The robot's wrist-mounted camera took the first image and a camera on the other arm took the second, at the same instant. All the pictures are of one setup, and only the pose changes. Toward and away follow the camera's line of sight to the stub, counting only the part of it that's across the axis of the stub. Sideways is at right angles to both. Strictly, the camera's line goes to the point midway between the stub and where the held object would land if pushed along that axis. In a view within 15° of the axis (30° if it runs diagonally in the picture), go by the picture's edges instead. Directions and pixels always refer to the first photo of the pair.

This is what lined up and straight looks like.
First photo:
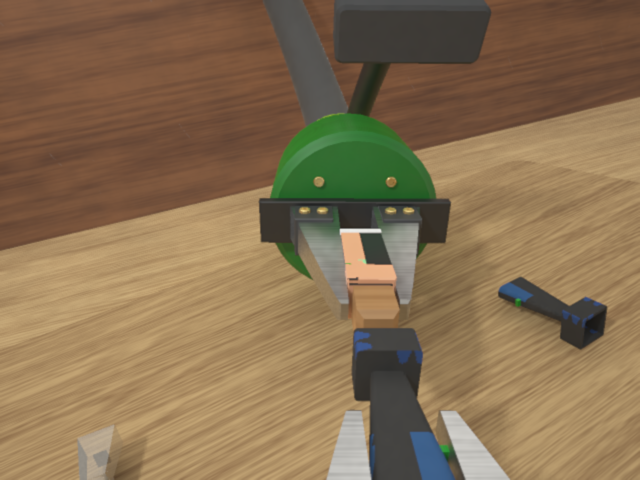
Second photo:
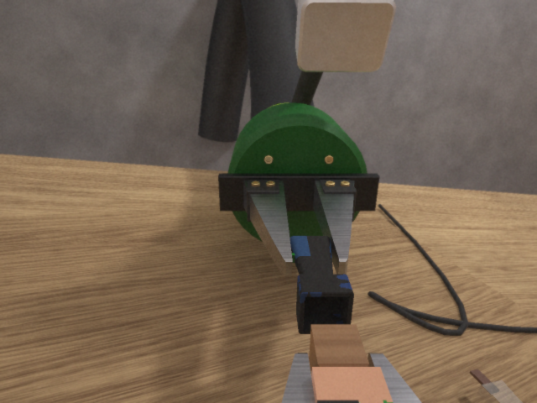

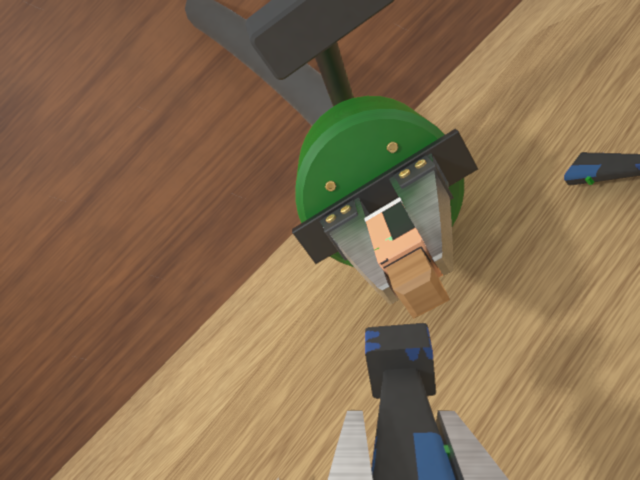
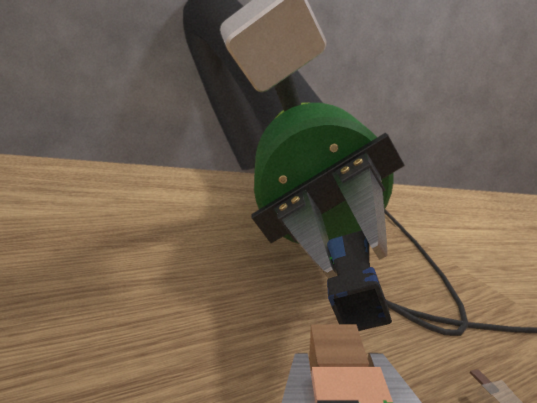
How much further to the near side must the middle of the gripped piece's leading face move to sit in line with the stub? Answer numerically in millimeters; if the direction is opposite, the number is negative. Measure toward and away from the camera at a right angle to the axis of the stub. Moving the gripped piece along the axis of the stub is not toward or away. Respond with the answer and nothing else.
4.1

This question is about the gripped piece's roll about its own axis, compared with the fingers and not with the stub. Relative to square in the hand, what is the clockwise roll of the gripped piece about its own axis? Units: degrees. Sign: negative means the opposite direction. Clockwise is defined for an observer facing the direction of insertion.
-10.9

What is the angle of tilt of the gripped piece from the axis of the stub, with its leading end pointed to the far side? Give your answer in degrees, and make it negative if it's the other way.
-1.3
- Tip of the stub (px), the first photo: (423, 298)
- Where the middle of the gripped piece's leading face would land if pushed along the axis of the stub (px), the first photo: (390, 320)
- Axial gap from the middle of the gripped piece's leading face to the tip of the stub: 13.4 mm

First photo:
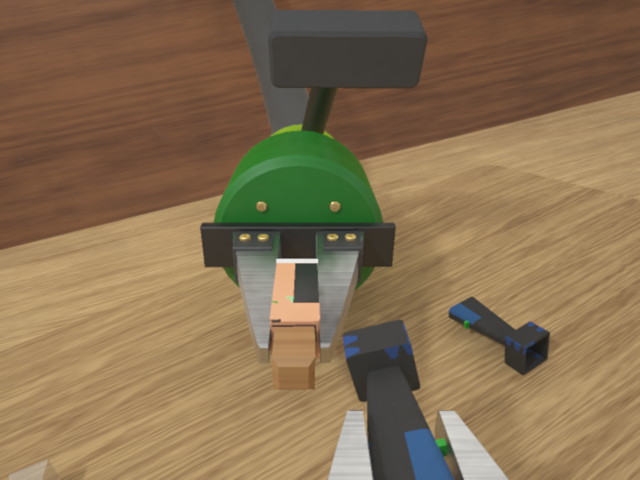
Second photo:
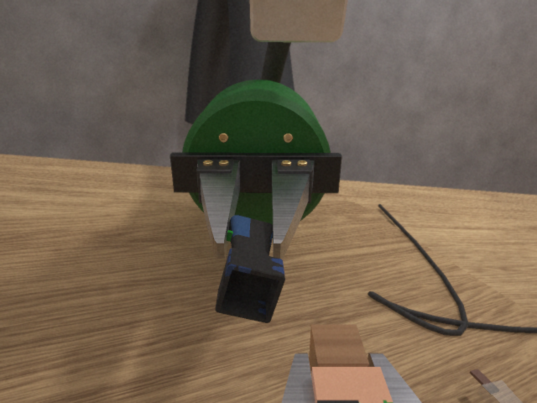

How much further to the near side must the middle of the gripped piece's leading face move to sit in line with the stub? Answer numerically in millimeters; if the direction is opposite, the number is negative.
-11.1

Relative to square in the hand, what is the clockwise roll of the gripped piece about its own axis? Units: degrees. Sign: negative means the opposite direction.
-15.8

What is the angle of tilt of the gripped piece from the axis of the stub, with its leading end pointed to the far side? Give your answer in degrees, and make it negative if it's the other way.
-2.1
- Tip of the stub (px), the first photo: (293, 378)
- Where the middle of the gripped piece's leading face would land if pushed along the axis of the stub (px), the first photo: (376, 342)
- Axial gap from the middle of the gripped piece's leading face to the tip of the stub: 2.3 mm

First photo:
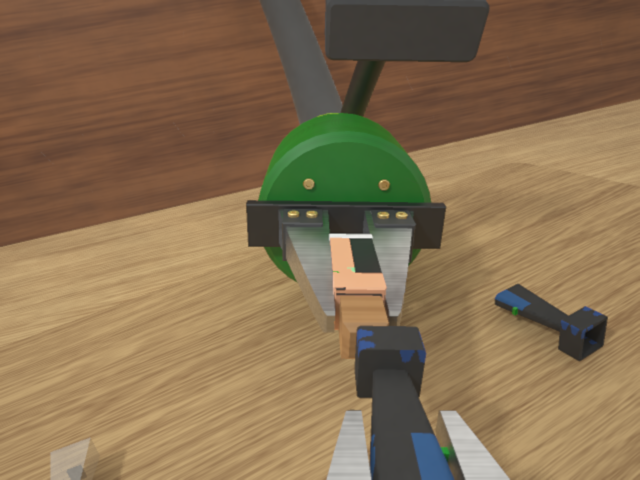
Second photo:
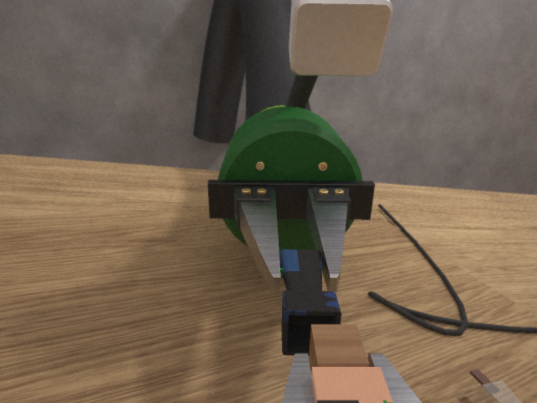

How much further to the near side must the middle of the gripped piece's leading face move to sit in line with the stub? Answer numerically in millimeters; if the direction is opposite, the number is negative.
1.6

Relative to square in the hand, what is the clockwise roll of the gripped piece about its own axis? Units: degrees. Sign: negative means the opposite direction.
0.0

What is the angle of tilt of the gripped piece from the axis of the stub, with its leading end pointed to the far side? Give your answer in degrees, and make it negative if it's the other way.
-1.7
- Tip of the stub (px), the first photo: (365, 345)
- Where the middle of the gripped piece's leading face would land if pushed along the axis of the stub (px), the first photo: (384, 346)
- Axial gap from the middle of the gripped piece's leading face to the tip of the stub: 1.3 mm

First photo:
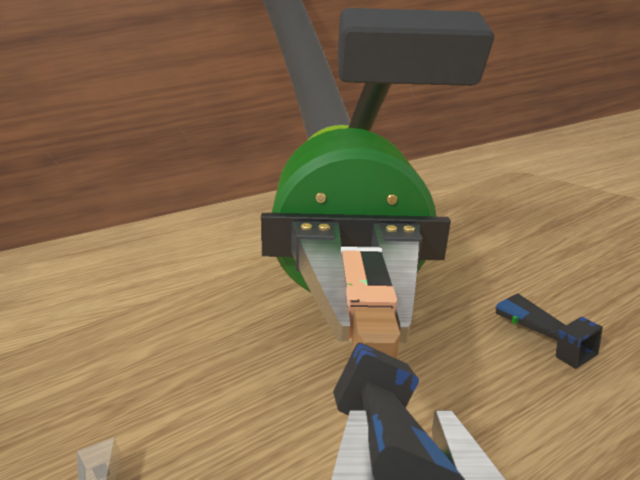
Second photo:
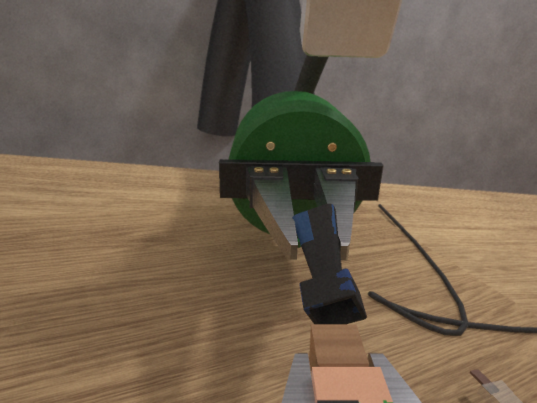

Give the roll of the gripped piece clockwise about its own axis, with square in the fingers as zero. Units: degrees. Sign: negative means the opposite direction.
25.7

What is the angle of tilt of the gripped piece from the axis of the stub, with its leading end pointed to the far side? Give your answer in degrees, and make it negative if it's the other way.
18.4
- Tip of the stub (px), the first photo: (378, 354)
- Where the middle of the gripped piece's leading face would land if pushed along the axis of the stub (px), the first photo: (366, 355)
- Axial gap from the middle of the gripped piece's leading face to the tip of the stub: 10.3 mm

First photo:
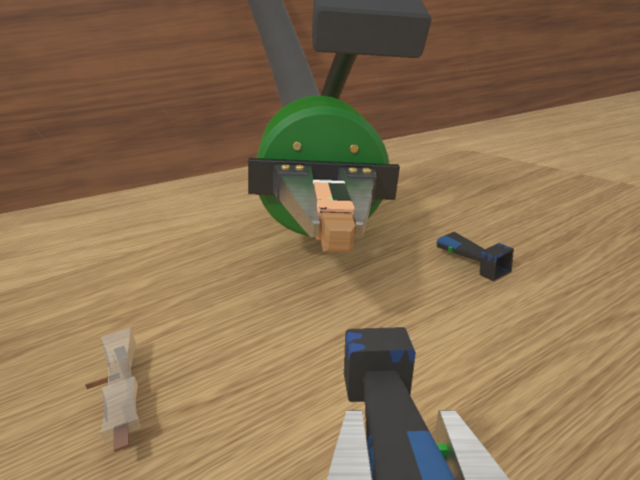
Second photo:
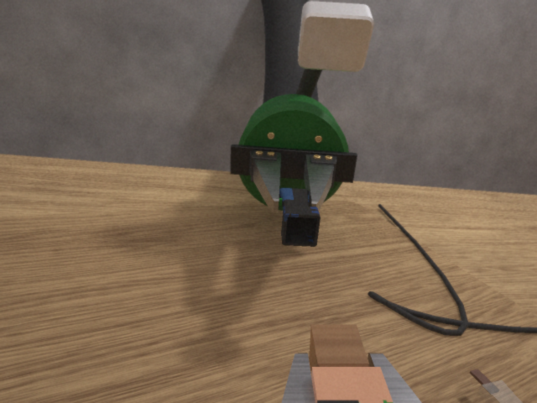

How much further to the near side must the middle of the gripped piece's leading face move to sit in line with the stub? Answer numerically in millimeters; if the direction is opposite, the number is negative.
2.6

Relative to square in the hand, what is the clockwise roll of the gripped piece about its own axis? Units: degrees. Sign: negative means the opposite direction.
0.0

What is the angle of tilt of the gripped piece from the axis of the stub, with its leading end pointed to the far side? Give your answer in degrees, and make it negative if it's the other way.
0.0
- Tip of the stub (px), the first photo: (339, 240)
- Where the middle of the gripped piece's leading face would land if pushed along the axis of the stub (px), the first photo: (344, 244)
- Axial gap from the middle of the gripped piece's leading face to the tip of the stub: 69.9 mm
